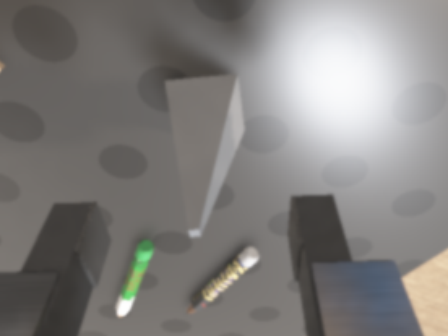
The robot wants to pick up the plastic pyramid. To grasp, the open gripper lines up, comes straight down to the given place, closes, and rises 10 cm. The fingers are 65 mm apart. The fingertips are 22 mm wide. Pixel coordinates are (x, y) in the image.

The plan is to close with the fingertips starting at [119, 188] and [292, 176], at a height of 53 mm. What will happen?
It's held firmly, and lifts cleanly.
